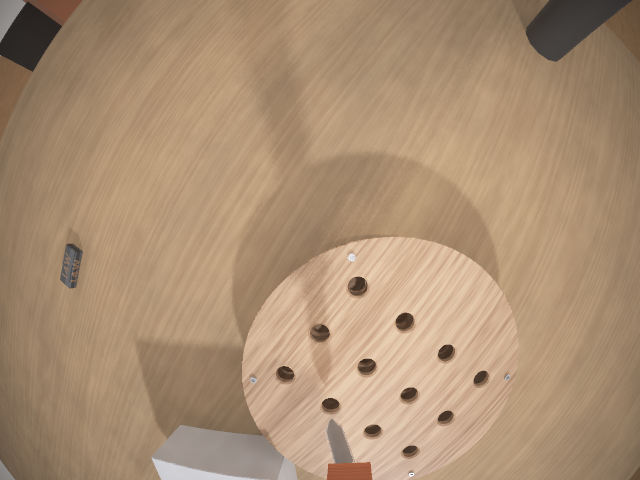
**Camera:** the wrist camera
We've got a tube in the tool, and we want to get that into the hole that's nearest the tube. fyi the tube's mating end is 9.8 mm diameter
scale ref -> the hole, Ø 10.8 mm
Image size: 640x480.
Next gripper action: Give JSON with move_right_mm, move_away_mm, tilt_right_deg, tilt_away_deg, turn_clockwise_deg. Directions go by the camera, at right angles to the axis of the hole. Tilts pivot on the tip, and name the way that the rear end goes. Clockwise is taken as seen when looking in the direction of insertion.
{"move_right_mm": -1.0, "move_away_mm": -2.2, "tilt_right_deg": -14, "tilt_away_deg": -6, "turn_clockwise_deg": 0}
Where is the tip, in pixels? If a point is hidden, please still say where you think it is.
[331, 420]
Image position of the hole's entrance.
[330, 406]
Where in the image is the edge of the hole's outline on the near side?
[331, 398]
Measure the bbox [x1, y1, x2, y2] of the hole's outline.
[321, 398, 339, 413]
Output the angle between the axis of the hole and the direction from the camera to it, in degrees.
33°
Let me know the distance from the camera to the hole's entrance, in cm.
18.1 cm
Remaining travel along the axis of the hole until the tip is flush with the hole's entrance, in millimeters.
11.7 mm
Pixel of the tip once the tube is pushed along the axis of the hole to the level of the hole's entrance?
[331, 409]
